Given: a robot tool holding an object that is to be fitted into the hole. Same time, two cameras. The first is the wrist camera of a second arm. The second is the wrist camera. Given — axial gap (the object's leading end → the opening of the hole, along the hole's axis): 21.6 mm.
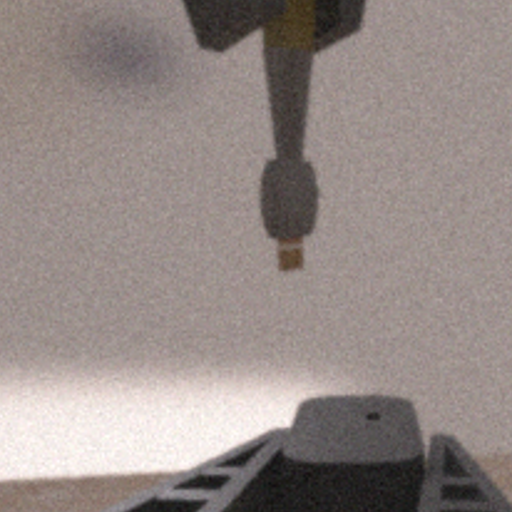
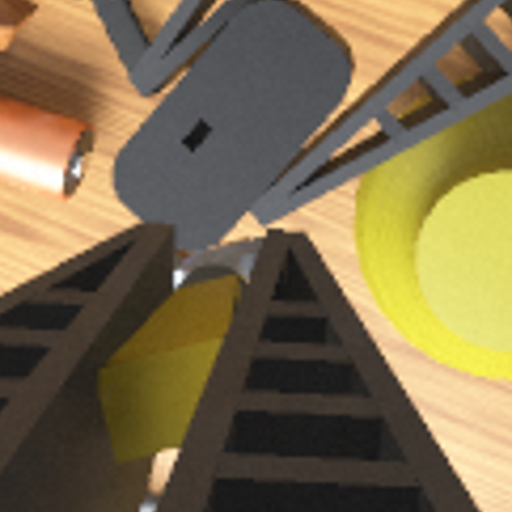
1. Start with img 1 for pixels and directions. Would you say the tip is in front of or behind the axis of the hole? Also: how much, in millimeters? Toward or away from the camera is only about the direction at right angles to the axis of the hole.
Behind, 3 mm

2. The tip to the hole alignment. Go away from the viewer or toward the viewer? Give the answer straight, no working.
Toward

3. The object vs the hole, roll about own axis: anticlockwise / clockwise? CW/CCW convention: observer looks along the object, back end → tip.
Clockwise

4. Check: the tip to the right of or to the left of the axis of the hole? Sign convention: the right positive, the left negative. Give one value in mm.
-12

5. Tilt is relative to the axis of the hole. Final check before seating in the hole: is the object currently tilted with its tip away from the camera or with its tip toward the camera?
It is tilted with its tip 5° away from the camera.

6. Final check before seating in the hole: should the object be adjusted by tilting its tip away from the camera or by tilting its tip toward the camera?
It should be adjusted by tilting its tip 5° toward the camera.

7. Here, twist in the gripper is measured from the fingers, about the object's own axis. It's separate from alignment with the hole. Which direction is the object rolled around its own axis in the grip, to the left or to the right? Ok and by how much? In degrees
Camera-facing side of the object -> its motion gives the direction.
Can't tell exactly from this view: somewhere between 6° left and 29° right. I'd look again from closer, or from another side.
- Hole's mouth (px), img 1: (373, 416)
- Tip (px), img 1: (290, 269)
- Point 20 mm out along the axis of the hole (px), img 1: (375, 283)
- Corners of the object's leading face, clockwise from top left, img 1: (277, 270), (295, 267), (304, 269), (286, 271)
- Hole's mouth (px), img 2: (197, 135)
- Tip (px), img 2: (234, 247)
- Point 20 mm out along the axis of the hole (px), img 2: (171, 159)
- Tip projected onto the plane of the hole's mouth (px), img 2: (254, 210)
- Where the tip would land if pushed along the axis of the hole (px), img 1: (291, 412)

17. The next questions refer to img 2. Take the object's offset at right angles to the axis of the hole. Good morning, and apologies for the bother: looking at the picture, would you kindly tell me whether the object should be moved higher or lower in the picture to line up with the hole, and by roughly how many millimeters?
Higher, by 10 mm

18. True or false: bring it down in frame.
False

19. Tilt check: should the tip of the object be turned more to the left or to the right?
right

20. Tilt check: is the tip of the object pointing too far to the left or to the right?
left
